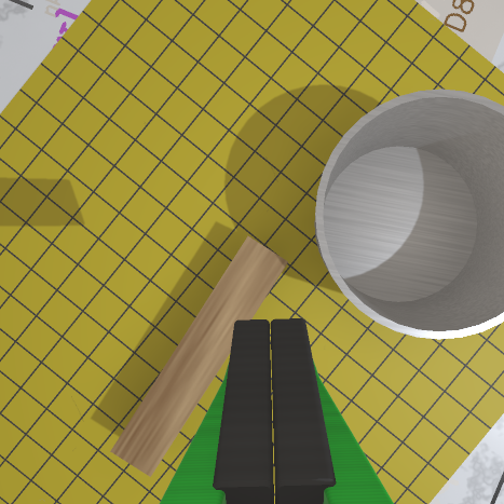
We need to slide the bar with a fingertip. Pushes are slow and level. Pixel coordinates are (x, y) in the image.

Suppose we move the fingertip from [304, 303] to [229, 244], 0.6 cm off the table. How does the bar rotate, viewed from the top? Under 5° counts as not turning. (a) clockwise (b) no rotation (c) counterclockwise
c
